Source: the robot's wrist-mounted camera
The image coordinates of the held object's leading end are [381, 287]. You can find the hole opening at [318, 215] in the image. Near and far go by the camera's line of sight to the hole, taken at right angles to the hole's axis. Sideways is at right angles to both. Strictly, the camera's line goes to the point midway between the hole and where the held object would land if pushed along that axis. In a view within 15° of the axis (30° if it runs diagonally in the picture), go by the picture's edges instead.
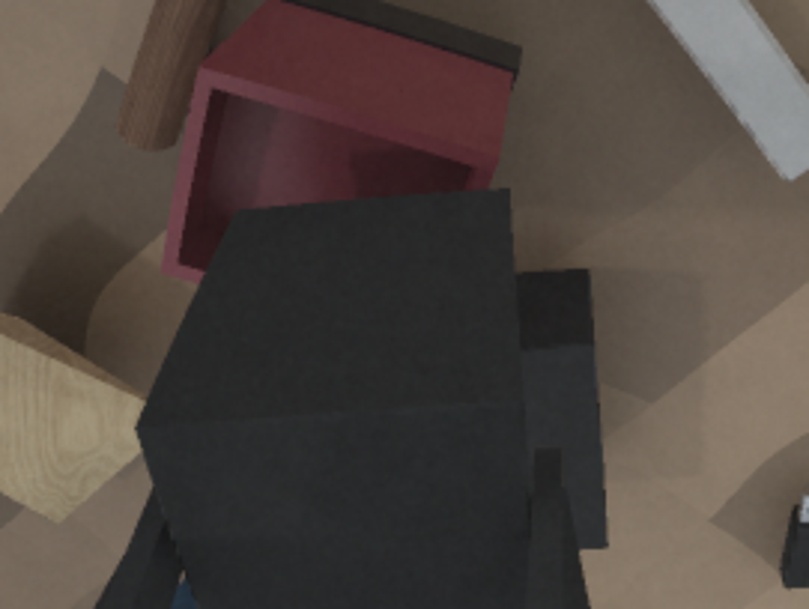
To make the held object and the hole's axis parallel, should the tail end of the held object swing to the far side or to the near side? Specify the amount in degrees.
Far side, 4°
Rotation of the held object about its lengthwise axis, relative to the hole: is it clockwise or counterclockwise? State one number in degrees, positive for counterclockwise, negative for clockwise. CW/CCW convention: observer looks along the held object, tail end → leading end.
22
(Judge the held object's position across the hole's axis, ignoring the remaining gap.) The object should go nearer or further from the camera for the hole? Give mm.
Nearer, 7.8 mm.
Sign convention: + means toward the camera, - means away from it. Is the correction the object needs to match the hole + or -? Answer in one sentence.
The correction is +.
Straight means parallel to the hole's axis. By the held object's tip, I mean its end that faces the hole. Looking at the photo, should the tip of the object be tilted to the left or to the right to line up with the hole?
To the right.
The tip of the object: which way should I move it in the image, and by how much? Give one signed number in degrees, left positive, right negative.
-3°
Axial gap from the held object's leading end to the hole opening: 5.4 mm
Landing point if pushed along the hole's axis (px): [385, 274]
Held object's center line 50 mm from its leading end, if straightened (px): [339, 438]
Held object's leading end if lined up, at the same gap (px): [312, 227]
